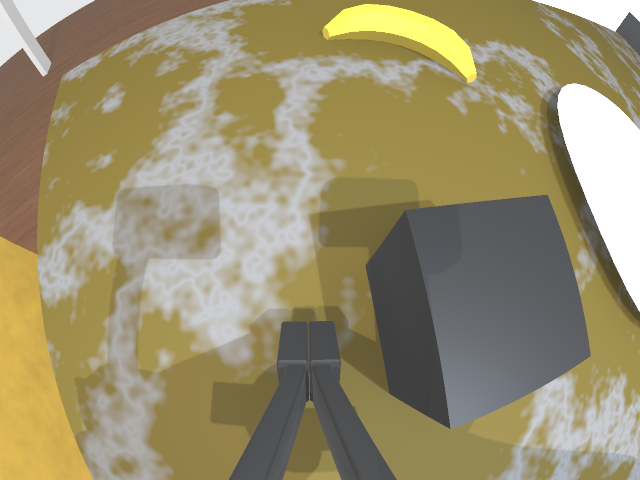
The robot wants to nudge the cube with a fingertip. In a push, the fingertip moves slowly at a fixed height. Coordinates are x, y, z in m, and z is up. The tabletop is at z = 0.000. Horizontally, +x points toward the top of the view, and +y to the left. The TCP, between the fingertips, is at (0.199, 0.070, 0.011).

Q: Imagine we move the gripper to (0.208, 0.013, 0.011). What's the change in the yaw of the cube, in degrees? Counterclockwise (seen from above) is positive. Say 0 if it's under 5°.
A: 0
